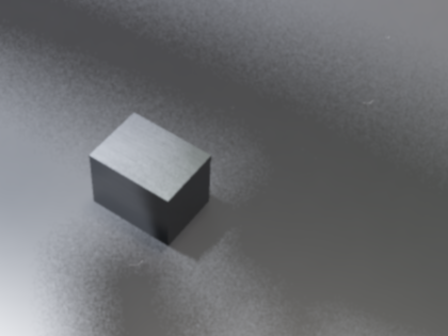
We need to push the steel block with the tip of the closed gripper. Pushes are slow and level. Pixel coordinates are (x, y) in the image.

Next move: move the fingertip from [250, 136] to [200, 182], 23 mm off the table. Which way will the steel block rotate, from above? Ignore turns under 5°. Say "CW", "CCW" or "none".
CW
